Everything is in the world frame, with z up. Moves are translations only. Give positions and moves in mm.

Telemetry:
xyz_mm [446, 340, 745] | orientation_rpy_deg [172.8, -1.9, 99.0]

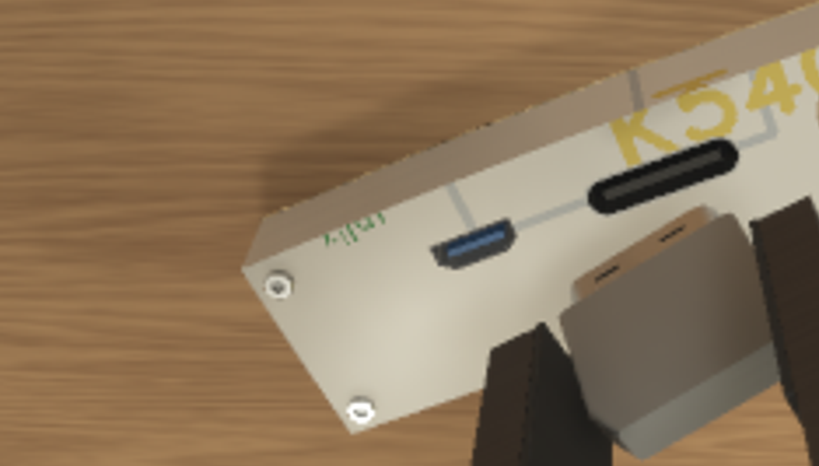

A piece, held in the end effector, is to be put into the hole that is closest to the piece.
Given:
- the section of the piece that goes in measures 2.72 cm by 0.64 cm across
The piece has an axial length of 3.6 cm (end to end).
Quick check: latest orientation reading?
[172.8, -1.9, 99.0]
